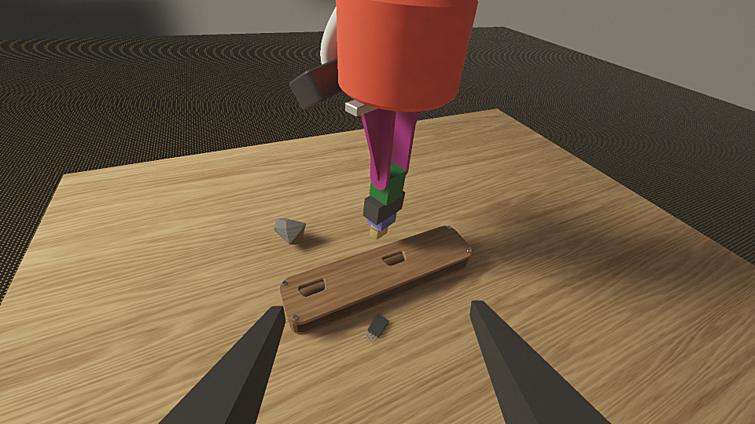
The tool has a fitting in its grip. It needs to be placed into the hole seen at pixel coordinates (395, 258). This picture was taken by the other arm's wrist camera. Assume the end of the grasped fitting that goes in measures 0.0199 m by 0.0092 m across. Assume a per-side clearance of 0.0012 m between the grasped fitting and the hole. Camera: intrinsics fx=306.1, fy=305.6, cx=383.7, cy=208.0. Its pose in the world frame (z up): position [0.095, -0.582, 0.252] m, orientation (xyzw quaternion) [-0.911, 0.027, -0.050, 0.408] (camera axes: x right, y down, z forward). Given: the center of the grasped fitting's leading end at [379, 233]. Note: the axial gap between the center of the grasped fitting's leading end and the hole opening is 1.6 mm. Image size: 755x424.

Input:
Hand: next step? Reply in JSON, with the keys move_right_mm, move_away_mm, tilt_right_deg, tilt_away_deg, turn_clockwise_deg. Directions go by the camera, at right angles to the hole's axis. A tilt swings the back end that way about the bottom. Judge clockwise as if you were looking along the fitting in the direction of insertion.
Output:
{"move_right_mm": 18.3, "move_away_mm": -28.5, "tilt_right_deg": -3, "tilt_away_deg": -2, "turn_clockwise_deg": 21}
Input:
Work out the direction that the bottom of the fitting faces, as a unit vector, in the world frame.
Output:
[-0.06, -0.03, -1.00]
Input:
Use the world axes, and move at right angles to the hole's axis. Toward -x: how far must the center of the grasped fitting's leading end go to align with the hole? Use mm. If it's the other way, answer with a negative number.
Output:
-13
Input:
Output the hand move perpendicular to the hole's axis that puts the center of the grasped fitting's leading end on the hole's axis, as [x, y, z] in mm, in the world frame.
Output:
[12.9, -31.4, 0.0]
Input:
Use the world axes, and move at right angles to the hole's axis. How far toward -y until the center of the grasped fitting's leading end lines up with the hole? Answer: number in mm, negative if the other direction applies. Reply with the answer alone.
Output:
31
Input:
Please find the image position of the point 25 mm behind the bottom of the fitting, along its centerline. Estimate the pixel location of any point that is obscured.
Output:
[382, 215]
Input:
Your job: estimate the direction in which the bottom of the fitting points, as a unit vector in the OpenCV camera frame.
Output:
[-0.13, 0.76, 0.63]
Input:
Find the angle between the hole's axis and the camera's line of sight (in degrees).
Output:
40
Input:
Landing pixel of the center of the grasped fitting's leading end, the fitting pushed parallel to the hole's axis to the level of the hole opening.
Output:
[379, 235]
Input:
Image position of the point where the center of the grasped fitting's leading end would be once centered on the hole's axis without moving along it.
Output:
[395, 257]
